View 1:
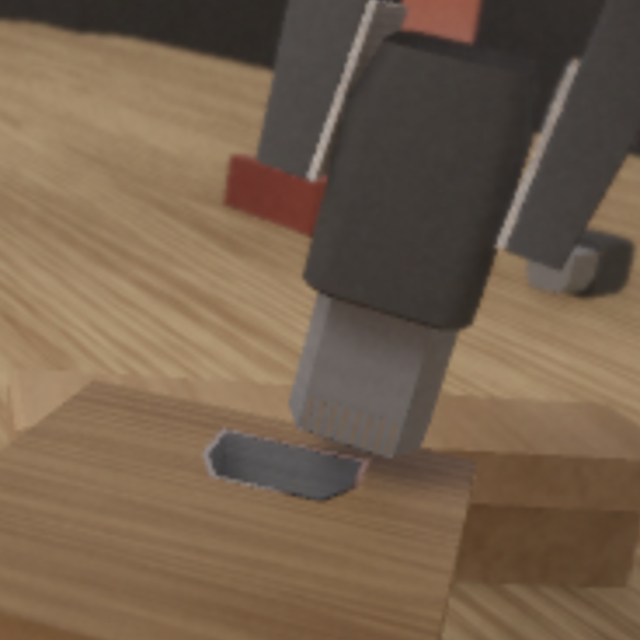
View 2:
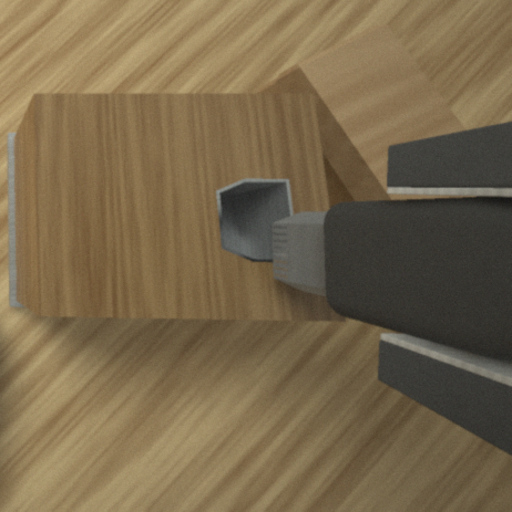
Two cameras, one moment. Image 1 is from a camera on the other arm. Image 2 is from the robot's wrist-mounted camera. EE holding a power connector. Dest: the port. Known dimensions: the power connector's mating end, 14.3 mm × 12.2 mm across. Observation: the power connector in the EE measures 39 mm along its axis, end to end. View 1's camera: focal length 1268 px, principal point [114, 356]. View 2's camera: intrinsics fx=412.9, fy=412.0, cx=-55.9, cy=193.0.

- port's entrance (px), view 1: [281, 466]
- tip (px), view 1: [355, 423]
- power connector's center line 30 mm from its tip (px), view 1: [435, 145]
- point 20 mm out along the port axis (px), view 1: [309, 278]
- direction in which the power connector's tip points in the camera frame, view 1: [-0.18, 0.90, 0.39]
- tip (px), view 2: [308, 251]
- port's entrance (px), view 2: [256, 219]
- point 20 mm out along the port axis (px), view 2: [353, 206]
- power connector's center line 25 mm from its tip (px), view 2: [467, 268]
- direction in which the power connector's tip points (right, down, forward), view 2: [0.10, 0.05, 0.99]
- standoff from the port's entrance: 4 mm
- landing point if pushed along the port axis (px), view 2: [289, 251]
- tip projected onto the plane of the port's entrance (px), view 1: [348, 461]
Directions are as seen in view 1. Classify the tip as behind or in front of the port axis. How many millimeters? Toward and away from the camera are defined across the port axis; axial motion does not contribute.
behind, 5 mm
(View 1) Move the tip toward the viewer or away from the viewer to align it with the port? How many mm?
toward, 5 mm
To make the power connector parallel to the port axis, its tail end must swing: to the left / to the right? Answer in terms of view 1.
left
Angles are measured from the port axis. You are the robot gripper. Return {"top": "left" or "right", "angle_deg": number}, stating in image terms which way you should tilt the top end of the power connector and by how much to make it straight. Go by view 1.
{"top": "left", "angle_deg": 6}
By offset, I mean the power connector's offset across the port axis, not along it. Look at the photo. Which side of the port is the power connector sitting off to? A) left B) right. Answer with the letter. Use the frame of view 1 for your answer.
B
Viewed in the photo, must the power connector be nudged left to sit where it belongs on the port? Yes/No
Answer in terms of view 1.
Yes
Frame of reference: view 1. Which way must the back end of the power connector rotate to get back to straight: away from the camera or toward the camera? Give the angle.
Away from the camera, 5°
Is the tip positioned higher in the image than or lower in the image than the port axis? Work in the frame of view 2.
lower
